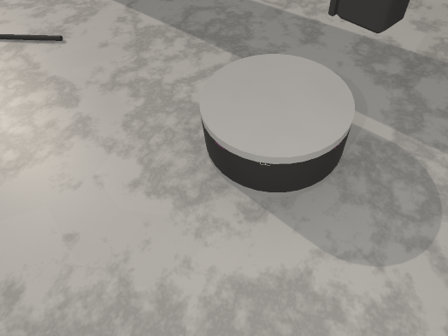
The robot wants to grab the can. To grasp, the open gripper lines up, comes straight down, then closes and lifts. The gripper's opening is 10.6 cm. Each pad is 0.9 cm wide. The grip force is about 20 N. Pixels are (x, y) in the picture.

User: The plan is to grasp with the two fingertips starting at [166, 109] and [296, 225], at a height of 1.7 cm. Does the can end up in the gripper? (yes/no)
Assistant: no
